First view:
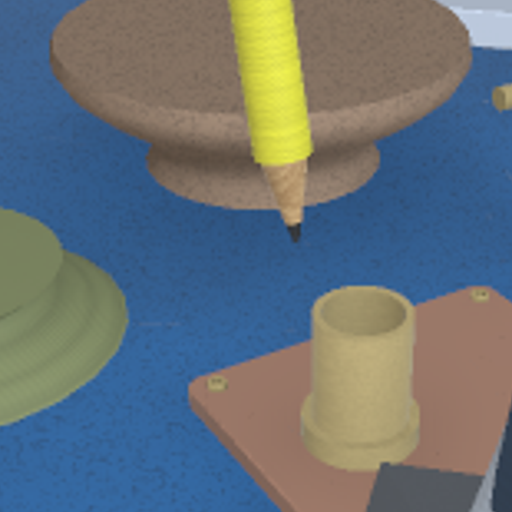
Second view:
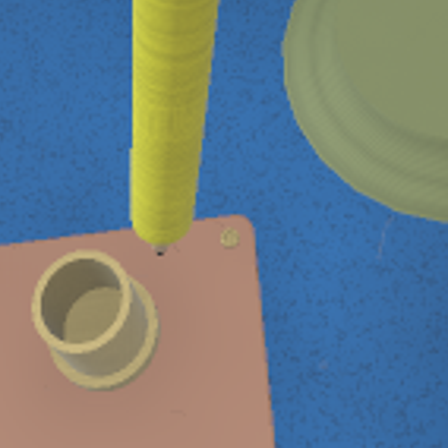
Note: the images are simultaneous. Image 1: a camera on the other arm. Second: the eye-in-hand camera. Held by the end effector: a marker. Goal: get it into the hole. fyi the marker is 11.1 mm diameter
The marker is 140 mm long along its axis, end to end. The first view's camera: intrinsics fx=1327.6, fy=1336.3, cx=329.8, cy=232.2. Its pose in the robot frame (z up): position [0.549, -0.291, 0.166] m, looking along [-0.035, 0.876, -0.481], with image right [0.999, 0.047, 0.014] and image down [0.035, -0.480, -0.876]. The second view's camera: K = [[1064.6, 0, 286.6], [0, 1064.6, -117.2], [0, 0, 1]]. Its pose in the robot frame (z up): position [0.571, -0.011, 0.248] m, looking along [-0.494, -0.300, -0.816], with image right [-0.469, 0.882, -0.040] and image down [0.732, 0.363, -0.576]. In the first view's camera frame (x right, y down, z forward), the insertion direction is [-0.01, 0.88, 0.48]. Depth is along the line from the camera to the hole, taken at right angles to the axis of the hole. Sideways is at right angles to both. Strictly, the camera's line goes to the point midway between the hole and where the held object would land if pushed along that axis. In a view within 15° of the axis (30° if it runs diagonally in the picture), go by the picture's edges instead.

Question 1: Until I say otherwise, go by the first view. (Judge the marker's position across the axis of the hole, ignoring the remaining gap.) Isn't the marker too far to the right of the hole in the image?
No

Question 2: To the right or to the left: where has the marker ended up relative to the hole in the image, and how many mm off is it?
To the left, 13.0 mm

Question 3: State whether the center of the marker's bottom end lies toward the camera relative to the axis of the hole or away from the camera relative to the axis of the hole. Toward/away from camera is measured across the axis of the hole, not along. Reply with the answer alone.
away

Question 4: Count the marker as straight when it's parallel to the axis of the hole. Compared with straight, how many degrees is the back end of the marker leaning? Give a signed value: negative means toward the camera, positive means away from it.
+6°

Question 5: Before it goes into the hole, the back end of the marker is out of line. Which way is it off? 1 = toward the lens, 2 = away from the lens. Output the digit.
2
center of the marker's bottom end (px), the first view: (296, 242)
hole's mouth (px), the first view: (363, 312)
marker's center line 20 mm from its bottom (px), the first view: (281, 144)
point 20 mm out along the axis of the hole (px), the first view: (366, 217)
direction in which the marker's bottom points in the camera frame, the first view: [0.13, 0.91, 0.38]
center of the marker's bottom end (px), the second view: (160, 252)
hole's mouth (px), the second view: (81, 300)
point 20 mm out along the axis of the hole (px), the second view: (59, 271)
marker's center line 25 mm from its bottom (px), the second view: (163, 198)
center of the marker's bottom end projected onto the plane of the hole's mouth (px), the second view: (165, 264)
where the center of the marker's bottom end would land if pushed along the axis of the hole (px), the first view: (296, 279)

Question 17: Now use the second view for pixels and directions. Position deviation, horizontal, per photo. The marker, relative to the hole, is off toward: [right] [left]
Right
